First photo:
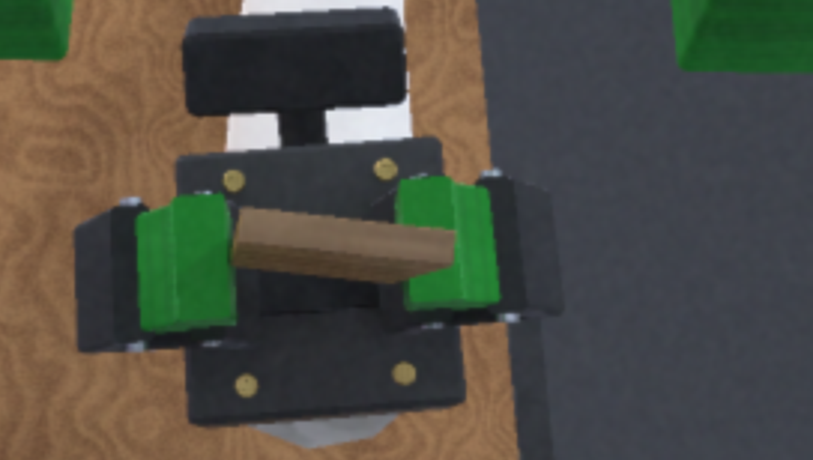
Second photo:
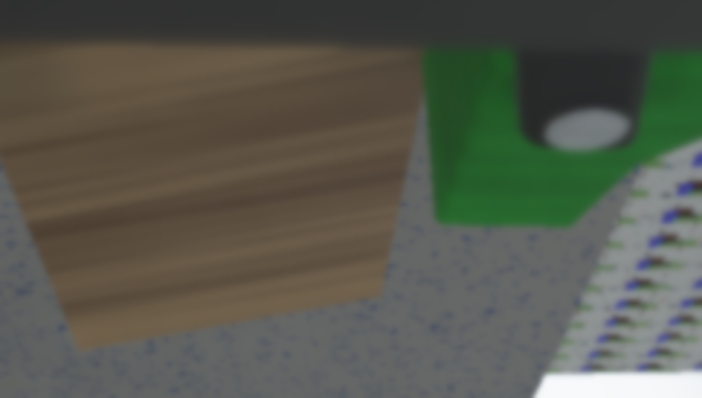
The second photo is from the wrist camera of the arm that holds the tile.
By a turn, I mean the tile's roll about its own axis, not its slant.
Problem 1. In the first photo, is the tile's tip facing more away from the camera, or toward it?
Toward
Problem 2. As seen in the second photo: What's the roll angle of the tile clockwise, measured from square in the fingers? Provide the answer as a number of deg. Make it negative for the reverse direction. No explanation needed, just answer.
-10.4
